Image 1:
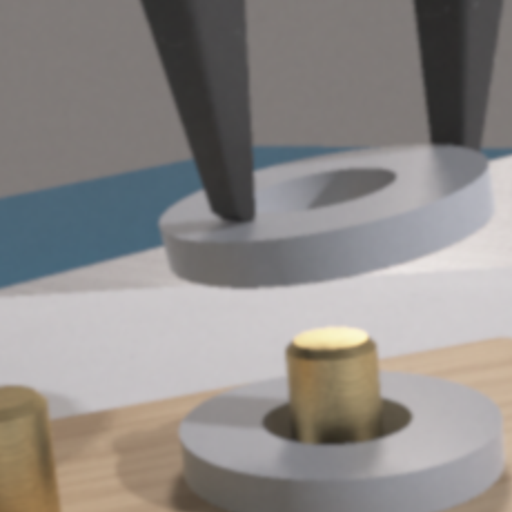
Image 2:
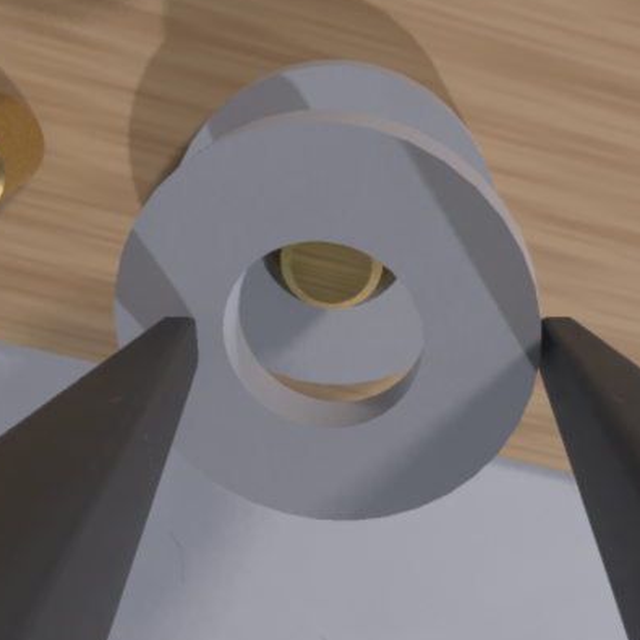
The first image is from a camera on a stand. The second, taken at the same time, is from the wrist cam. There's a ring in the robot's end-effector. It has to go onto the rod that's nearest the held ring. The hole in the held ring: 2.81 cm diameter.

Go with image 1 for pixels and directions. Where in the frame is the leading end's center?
(327,232)
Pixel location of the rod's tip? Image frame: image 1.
(329,338)
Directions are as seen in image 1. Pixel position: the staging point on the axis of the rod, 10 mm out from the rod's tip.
(325,286)
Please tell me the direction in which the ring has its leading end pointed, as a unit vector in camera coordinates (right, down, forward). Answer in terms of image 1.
[0.22, 0.95, 0.22]
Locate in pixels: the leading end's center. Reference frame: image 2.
(332,316)
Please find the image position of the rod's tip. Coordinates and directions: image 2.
(331,265)
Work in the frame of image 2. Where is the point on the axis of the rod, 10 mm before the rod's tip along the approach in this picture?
(329,287)
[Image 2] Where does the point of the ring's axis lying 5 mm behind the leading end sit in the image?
(326,329)
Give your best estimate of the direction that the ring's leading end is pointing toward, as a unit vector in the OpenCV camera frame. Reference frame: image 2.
[0.13, -0.40, 0.91]
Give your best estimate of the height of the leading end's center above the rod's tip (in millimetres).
20.1
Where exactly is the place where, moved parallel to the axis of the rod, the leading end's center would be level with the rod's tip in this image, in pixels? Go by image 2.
(336,269)
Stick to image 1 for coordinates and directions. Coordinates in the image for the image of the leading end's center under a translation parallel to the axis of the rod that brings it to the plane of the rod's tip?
(335,337)
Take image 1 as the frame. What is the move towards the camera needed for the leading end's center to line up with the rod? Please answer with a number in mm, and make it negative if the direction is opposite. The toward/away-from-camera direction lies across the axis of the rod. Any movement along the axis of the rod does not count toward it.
0.0
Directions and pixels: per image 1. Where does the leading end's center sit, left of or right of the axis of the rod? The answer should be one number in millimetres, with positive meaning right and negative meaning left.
1.1
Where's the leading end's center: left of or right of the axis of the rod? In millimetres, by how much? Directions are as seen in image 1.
1.1 mm right
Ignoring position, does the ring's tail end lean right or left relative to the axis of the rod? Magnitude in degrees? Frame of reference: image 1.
6° left
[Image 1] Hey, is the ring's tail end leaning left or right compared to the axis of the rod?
left
